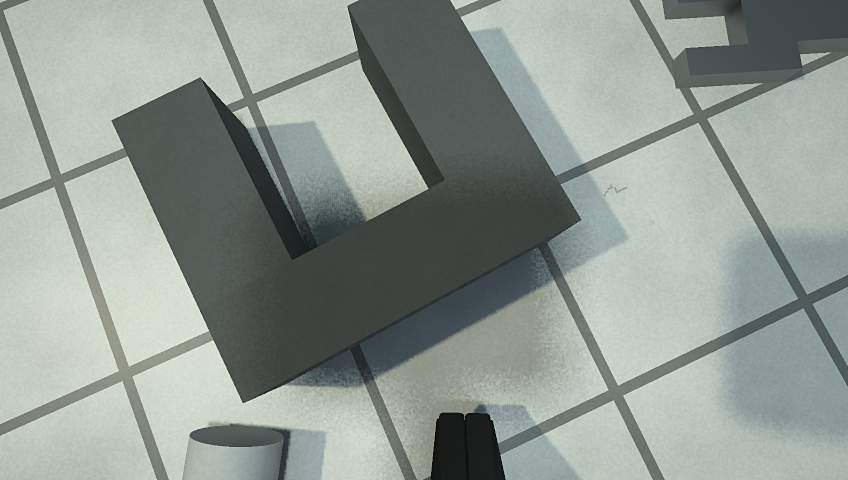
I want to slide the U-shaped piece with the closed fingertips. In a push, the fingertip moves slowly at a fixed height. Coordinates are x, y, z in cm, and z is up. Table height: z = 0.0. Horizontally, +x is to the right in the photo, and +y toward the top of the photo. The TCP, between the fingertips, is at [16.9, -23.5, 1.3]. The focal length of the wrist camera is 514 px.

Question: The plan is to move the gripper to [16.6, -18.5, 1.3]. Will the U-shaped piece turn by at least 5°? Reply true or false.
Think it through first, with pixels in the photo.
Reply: The push goes from [463, 421] to [449, 208].
In the photo, it goes mostly up.
The center of mass is at [361, 204].
The push's line passes right of the center of mass.
Pushing up, right of the center of mass, turns it counterclockwise.
Answer: true

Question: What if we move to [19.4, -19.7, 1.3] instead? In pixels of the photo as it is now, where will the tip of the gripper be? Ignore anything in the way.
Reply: [566, 256]

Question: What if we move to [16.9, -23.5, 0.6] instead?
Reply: [461, 415]
